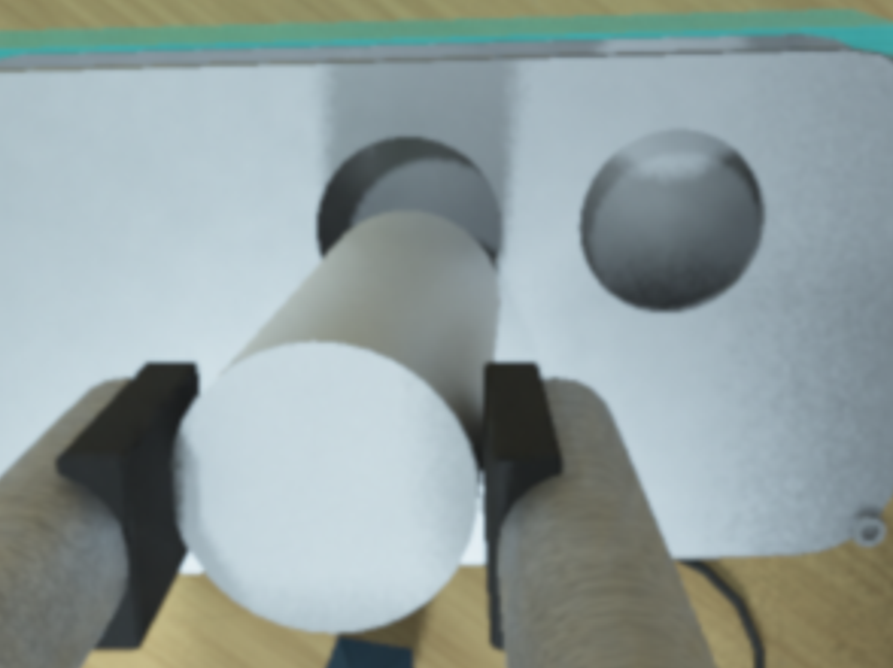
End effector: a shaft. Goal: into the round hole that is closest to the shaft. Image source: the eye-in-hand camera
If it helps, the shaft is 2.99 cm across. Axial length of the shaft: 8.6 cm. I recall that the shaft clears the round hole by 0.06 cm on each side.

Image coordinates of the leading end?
(408, 302)
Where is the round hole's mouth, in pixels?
(408, 231)
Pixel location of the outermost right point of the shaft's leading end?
(500, 304)
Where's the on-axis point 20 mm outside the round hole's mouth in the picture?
(406, 262)
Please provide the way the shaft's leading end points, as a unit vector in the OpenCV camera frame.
[0.06, -0.32, 0.95]
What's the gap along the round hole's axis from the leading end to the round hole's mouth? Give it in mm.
Unclear from nearly end-on: probably 0 to 18 mm. A look from the side would help.
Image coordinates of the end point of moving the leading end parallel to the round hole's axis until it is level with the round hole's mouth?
(409, 287)
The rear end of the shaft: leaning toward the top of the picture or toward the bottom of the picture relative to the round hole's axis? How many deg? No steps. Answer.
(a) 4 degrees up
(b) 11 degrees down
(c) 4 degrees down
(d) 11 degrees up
a
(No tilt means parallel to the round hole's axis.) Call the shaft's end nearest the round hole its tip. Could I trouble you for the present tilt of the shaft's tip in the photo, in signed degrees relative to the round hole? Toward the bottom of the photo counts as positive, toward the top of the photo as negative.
+4°
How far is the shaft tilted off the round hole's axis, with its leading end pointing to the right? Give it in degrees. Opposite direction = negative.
5
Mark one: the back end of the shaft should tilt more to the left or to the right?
right
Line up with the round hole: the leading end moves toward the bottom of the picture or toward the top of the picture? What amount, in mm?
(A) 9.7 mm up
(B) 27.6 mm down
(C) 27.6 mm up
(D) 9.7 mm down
A
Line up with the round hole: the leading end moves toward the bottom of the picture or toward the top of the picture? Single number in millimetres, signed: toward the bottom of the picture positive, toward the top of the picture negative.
-9.7
